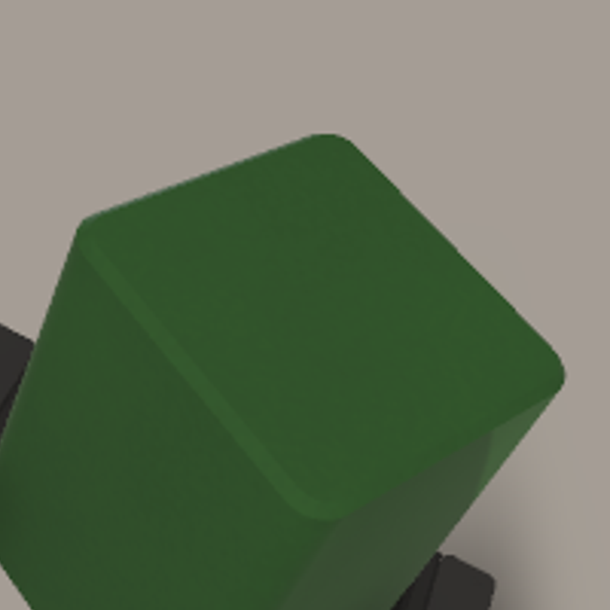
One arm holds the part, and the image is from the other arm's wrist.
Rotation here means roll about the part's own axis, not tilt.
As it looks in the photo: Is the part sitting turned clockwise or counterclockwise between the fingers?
Clockwise
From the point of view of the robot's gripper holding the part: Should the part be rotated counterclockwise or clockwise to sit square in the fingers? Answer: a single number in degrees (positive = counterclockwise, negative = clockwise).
-30
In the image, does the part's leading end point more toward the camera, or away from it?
Toward
